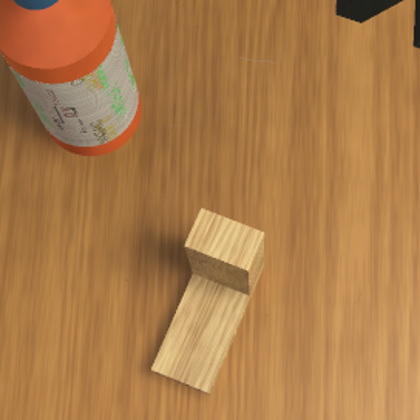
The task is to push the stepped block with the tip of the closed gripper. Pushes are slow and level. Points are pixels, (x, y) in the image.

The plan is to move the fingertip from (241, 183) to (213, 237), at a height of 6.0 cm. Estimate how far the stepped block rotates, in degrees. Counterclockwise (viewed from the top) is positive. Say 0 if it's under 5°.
10
